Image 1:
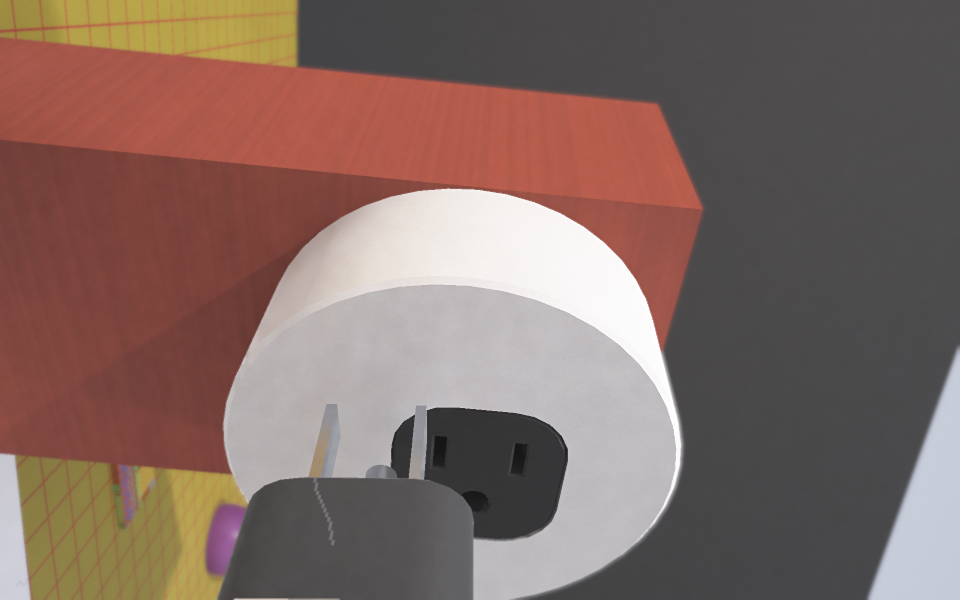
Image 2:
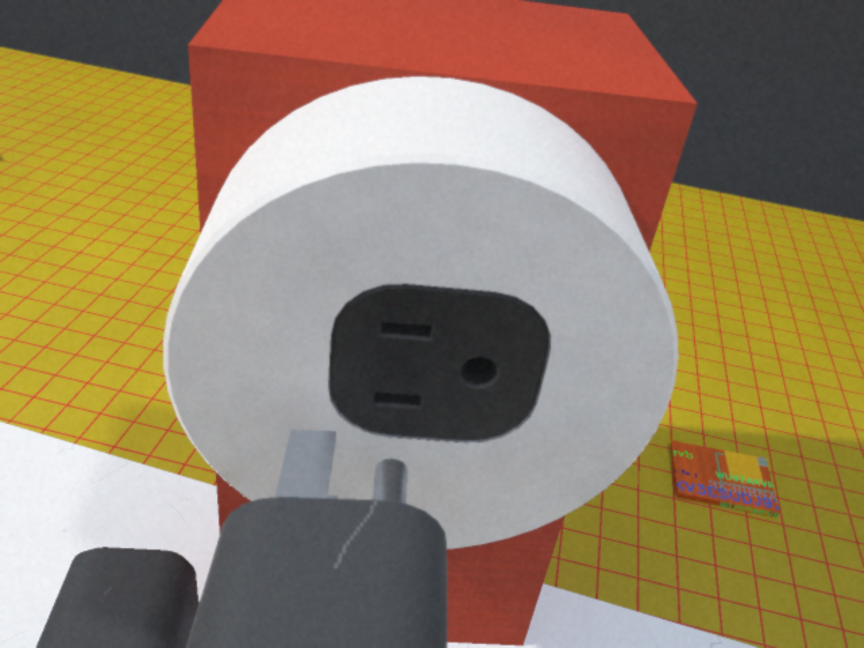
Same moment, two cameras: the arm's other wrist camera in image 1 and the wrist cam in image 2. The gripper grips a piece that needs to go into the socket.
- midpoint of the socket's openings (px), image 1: [476, 479]
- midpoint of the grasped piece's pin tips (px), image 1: [379, 445]
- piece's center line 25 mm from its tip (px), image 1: [358, 591]
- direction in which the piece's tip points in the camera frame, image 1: [0.00, -0.55, 0.84]
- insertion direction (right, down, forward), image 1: [0.04, -0.57, 0.82]
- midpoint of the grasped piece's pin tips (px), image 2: [351, 466]
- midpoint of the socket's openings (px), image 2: [437, 369]
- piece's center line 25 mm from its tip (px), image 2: [330, 616]
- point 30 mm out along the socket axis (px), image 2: [442, 545]
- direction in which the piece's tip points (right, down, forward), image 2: [0.00, -0.55, 0.84]
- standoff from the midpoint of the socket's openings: 0.0052 m
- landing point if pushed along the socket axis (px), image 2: [353, 441]
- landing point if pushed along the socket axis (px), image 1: [384, 421]

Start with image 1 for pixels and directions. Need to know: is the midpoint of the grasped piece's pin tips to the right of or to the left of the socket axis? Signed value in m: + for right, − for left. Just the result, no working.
-0.0155

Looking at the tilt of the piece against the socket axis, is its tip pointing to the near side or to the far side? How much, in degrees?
far side, 2 degrees

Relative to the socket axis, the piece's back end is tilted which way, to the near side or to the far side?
near side

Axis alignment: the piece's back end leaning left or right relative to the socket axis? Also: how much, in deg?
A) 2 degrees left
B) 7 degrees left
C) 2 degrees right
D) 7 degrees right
C

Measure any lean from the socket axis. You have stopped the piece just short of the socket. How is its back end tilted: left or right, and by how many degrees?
Right, 2°

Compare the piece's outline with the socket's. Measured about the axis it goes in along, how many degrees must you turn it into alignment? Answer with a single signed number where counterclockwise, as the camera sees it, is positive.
-4 degrees

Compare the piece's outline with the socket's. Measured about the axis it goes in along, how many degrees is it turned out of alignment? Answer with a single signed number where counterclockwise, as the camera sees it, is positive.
+4 degrees

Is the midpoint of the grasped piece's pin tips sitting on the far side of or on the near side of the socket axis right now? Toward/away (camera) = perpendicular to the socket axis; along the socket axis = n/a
near side

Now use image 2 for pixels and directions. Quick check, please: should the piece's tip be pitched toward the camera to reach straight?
Yes
